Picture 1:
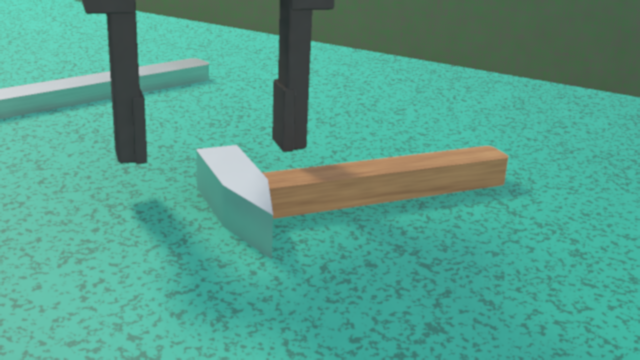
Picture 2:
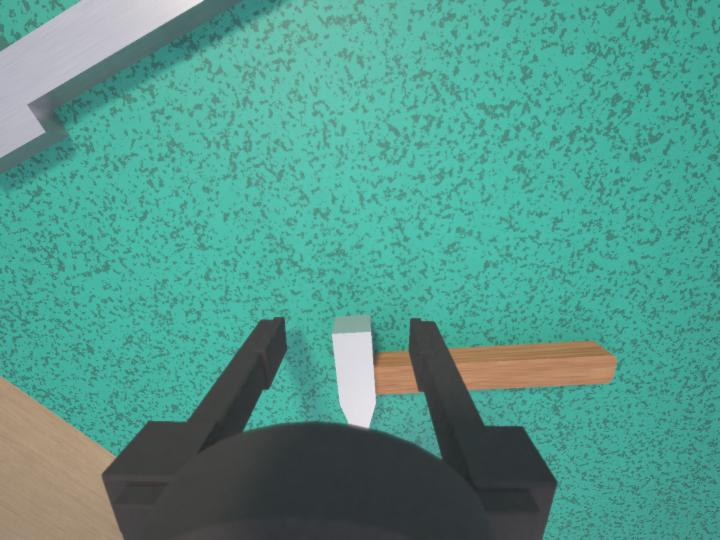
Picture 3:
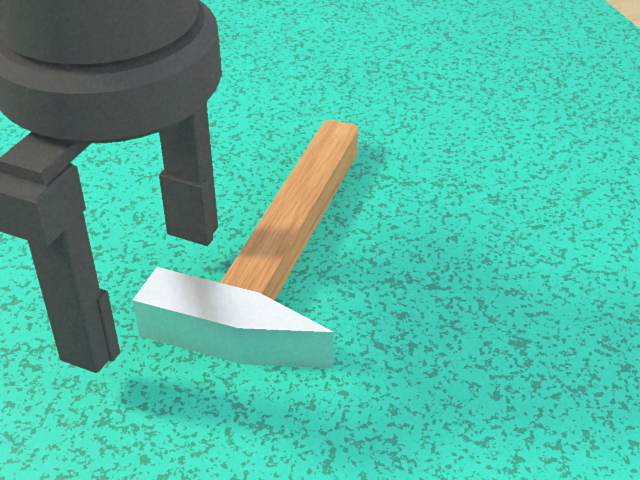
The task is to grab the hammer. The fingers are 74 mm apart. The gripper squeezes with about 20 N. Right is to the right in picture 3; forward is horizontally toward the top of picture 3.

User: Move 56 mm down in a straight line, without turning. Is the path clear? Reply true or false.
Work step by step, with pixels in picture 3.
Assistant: Path of the gripper's tip: [145, 289] to [159, 372]
Height above the table: 22 mm to -34 mm
After 22 mm, a finger hits the table at [78, 380].
Answer: false
